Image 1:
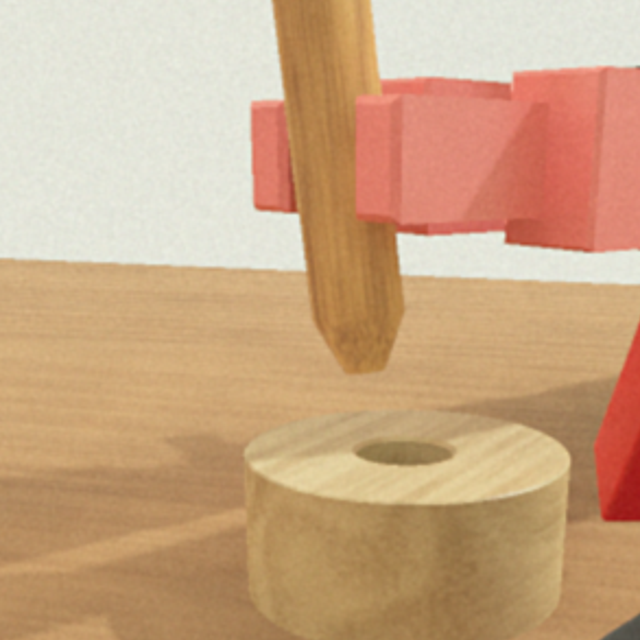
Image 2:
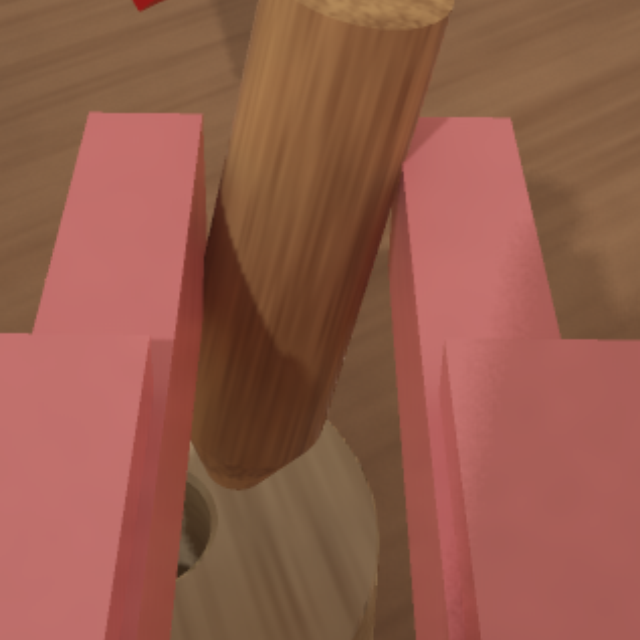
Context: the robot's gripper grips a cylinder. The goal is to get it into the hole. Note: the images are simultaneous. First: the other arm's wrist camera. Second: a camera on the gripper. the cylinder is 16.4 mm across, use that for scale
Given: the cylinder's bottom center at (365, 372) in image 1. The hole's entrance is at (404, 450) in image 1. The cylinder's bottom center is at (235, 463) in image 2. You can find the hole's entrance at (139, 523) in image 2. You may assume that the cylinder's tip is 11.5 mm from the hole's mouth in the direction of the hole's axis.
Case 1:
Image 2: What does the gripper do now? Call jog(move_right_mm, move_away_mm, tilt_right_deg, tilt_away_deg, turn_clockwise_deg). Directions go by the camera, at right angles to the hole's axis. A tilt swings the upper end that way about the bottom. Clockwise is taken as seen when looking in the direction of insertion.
jog(-11.2, 2.2, -11, 1, 0)
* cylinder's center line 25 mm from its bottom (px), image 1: (348, 226)
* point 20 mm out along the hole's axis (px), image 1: (406, 333)
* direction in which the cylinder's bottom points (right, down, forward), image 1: [0.11, 0.97, 0.20]
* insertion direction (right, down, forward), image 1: [-0.01, 0.94, 0.34]
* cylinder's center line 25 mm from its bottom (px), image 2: (277, 302)
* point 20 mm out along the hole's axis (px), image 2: (128, 405)
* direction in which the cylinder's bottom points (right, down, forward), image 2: [-0.20, 0.82, 0.54]
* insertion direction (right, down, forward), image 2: [-0.02, 0.83, 0.55]
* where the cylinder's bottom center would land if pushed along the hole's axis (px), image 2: (237, 529)
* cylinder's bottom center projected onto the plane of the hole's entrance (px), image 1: (365, 435)
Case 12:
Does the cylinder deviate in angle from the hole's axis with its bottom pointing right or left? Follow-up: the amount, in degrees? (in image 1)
right, 7°
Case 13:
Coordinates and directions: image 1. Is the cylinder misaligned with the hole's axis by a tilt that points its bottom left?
no
